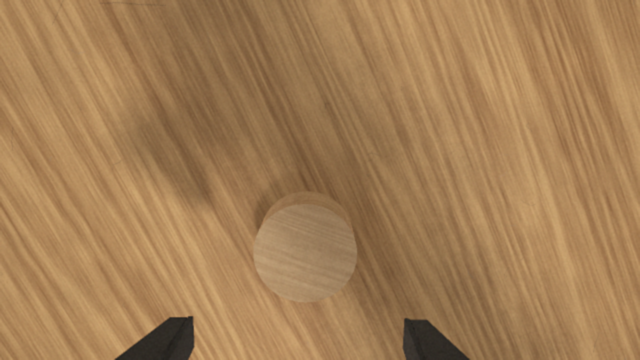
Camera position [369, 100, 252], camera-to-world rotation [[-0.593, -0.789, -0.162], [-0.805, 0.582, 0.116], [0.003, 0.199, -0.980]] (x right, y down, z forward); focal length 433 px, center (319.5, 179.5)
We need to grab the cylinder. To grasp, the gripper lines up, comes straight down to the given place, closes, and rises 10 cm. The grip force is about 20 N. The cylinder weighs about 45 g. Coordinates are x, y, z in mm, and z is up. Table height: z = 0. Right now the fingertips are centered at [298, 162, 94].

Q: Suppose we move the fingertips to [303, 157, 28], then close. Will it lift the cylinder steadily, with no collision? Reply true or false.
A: true

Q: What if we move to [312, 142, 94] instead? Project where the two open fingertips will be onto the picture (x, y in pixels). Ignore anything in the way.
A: [211, 277] and [425, 279]

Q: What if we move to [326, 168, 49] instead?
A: [173, 246] and [343, 248]

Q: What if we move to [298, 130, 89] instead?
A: [260, 280] and [467, 282]

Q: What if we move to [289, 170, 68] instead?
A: [208, 323] and [389, 325]

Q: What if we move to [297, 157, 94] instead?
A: [205, 325] and [415, 328]

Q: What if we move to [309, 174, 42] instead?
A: [191, 272] and [353, 274]
